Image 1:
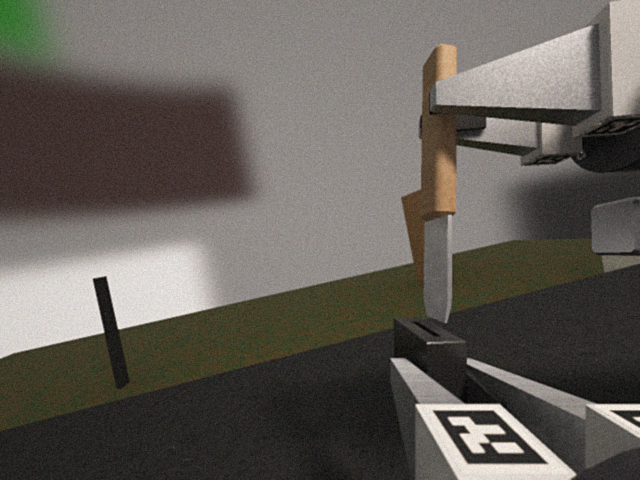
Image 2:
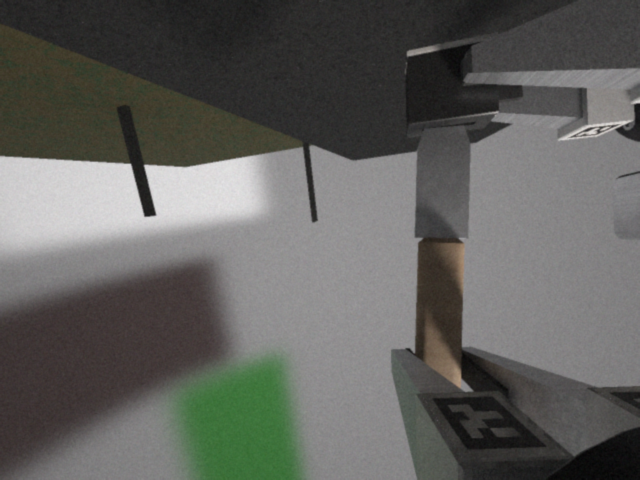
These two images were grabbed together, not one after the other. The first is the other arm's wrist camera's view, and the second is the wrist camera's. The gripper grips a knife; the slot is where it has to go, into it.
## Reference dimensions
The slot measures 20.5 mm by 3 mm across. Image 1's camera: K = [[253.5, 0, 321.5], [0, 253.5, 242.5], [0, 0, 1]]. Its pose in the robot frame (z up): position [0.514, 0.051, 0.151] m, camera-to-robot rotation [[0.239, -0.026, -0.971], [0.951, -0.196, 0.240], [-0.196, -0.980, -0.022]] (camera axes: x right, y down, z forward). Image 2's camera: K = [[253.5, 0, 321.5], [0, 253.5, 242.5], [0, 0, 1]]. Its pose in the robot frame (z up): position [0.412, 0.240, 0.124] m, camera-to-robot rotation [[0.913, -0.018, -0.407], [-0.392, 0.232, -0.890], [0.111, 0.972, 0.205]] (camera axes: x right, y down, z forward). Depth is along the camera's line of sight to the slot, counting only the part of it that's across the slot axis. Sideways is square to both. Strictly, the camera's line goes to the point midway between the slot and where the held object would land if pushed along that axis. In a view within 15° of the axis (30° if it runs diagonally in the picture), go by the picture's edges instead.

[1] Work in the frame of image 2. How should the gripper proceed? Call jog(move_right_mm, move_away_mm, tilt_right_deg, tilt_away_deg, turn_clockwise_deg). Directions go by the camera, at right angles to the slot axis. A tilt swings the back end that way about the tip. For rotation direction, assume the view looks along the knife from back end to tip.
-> jog(1.7, 7.4, 2, 4, 0)
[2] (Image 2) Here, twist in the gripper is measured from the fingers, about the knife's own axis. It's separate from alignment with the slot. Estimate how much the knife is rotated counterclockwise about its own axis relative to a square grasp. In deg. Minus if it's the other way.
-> 16
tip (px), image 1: [436, 319]
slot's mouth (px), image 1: [424, 328]
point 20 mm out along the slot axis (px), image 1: [424, 281]
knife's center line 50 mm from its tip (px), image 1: [437, 207]
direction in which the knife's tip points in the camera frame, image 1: [-0.05, 1.00, -0.08]
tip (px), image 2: [443, 127]
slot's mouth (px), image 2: [448, 126]
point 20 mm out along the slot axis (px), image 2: [448, 173]
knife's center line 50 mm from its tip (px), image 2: [440, 251]
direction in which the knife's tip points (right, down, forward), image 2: [0.04, -1.00, 0.02]
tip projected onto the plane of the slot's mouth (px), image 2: [443, 120]
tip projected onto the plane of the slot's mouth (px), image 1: [436, 325]
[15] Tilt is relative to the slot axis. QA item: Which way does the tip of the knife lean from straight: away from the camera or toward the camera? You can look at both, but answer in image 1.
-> The tip leans 4° toward the camera.
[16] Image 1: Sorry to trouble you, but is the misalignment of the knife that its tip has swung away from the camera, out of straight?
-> No
